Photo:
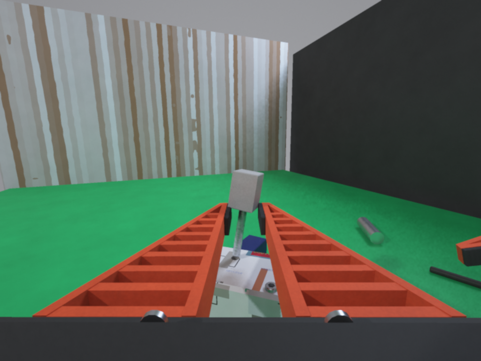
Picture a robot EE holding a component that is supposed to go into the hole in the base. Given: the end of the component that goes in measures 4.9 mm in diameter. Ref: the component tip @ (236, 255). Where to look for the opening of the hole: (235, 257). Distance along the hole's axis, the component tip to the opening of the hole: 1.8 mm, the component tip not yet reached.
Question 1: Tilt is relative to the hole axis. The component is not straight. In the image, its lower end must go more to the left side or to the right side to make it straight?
right
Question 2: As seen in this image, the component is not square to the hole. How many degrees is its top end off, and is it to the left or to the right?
9.2 degrees, to the right
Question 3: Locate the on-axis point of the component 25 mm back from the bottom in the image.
(241, 218)
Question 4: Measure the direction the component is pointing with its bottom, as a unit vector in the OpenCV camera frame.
[-0.15, 0.97, 0.17]
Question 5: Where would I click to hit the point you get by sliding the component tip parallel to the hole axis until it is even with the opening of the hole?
(236, 258)
